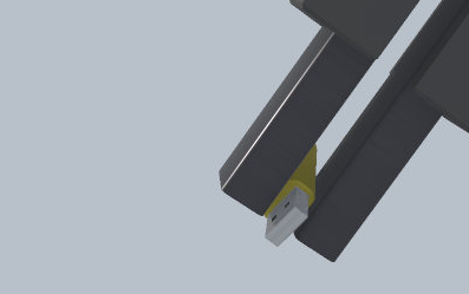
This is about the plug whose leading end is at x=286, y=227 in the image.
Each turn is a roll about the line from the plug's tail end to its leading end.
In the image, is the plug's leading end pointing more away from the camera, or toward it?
toward
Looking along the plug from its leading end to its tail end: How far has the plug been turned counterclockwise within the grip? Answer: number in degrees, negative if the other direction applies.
-5
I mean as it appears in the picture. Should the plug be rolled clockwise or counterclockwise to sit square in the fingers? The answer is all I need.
counterclockwise
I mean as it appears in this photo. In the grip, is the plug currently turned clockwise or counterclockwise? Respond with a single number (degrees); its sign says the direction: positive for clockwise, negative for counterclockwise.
5
